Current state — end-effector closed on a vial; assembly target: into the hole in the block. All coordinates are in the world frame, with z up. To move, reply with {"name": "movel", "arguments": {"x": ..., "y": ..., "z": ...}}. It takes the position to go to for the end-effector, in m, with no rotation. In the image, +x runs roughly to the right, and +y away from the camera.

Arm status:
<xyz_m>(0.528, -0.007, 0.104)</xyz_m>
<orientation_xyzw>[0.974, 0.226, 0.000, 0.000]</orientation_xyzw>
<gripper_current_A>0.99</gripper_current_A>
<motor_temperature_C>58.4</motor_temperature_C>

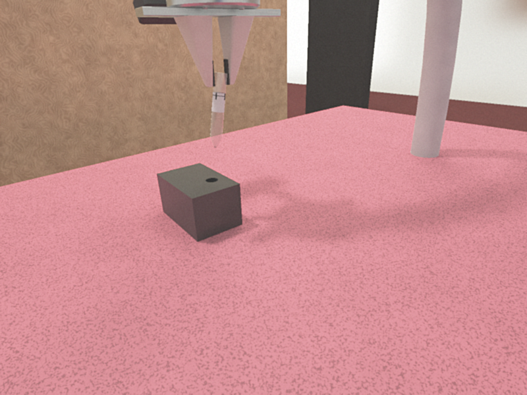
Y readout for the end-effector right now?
-0.007 m
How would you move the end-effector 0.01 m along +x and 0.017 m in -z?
{"name": "movel", "arguments": {"x": 0.538, "y": -0.007, "z": 0.087}}
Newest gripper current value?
0.99 A
